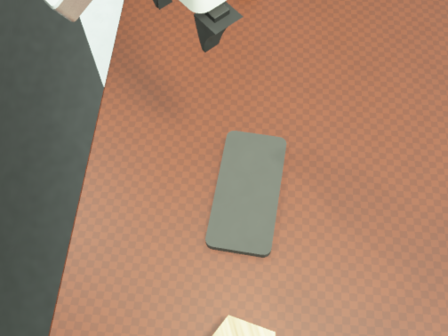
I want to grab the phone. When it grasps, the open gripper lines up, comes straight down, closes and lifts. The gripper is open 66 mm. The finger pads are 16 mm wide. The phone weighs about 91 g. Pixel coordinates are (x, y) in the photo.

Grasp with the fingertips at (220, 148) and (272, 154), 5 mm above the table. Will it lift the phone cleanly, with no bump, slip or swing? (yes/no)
no
